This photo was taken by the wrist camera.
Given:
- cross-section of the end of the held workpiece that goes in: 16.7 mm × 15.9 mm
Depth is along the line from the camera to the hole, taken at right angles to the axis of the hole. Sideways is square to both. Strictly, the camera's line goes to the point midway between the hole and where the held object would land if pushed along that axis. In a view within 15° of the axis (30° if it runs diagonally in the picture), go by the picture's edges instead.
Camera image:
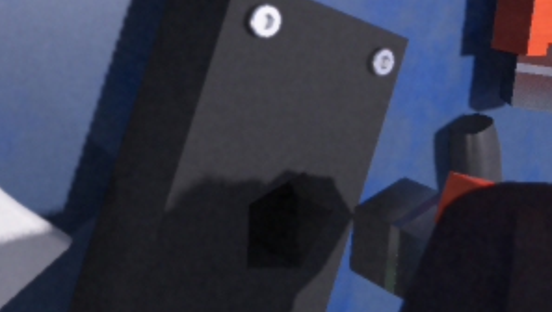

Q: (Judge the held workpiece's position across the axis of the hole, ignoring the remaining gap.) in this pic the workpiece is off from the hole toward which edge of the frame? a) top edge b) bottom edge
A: a

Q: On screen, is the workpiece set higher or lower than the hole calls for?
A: higher

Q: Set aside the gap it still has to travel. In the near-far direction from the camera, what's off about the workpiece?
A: It's too far from the camera.

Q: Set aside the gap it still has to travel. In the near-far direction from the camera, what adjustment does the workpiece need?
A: Move it nearer the camera.
